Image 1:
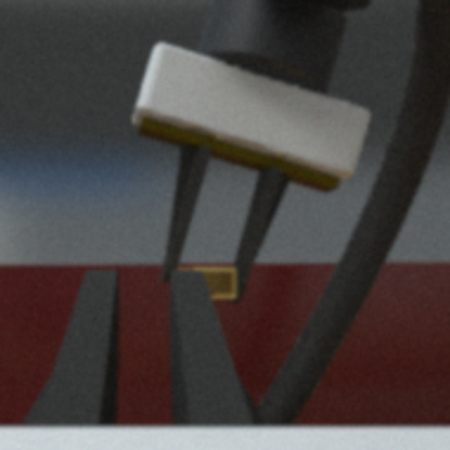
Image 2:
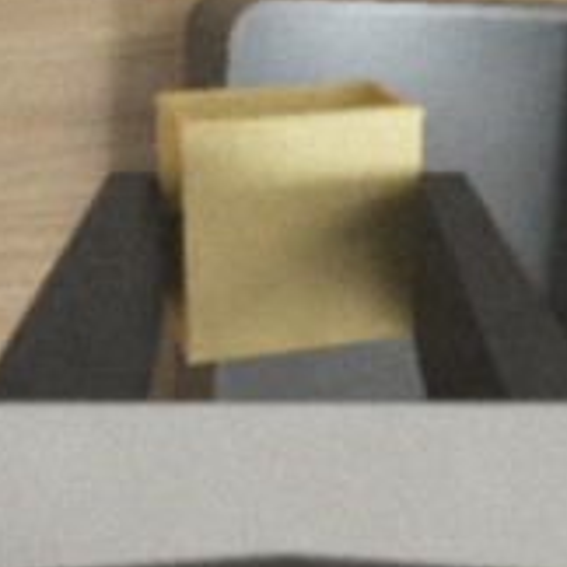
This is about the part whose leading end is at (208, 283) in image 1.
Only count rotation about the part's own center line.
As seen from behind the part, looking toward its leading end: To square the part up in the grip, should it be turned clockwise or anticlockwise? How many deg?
Anticlockwise, 17°

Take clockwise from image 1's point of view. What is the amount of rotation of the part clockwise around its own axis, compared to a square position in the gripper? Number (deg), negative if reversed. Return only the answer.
-17

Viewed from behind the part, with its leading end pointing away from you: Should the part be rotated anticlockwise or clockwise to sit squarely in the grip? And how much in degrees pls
Anticlockwise, 17°

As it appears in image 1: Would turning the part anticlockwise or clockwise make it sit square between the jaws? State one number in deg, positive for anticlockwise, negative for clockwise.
-17

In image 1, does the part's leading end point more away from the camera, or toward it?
Toward
